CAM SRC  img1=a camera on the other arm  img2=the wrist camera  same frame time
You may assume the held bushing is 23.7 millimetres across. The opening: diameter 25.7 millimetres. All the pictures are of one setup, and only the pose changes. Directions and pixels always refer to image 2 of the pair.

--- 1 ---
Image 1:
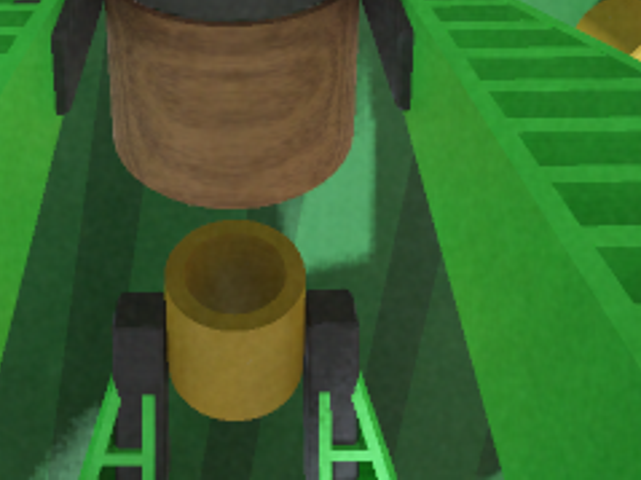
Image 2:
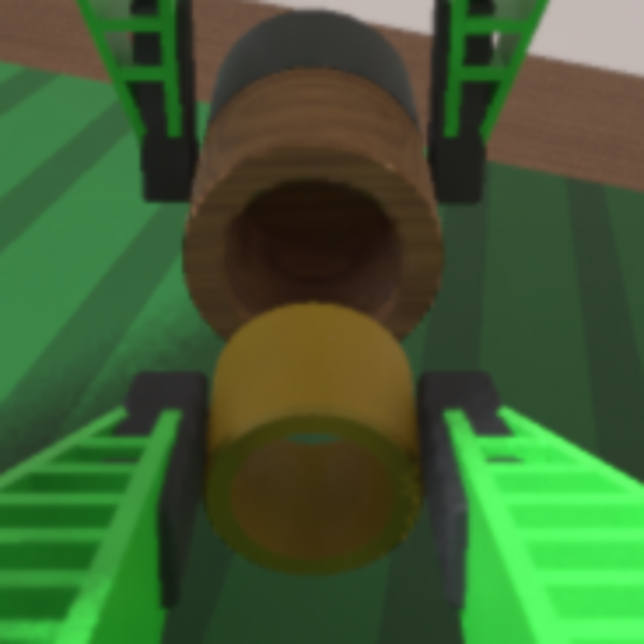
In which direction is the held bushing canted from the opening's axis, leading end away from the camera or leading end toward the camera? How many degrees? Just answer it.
0.0°
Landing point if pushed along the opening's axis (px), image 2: x=312, y=264

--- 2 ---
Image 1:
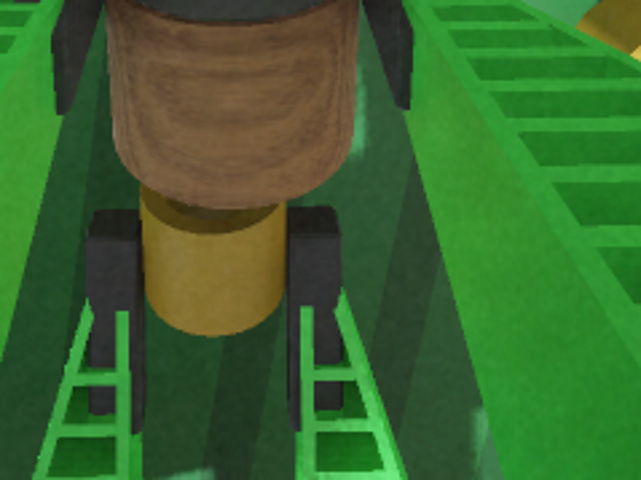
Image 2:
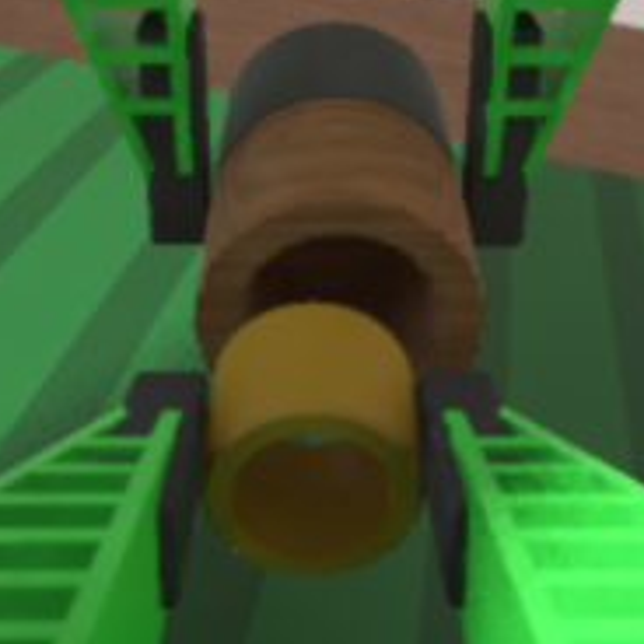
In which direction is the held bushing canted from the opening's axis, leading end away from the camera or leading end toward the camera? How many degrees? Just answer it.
Away, 2.4°
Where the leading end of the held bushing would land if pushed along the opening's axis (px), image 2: x=313, y=330

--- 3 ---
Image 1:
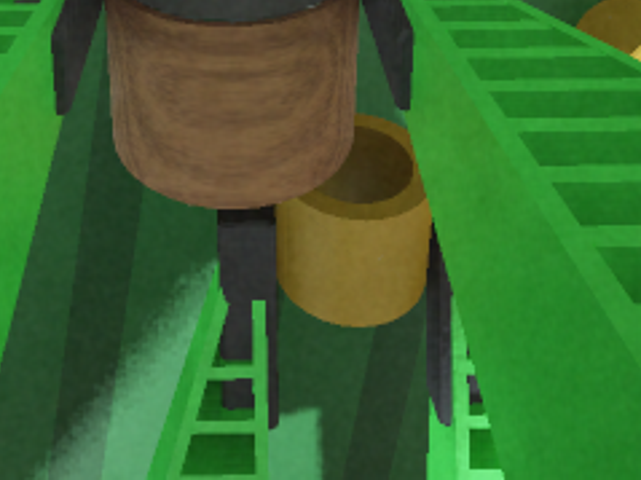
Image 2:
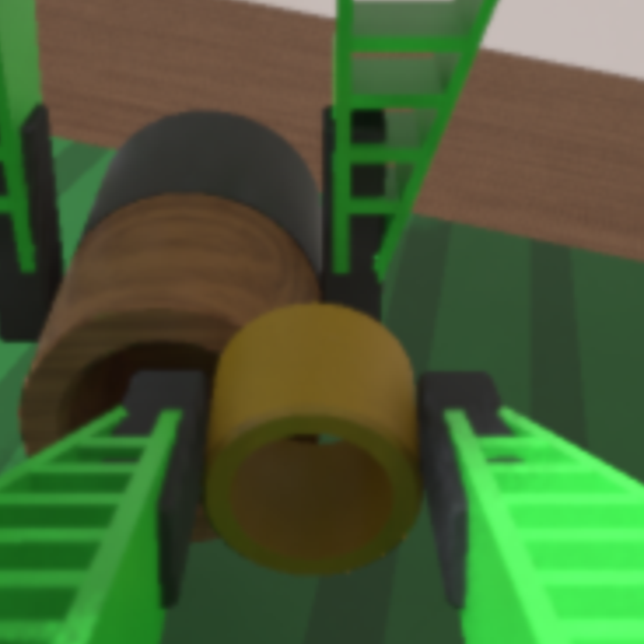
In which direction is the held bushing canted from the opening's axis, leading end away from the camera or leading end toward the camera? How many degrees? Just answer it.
Toward, 0.1°
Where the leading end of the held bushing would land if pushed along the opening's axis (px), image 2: x=314, y=382
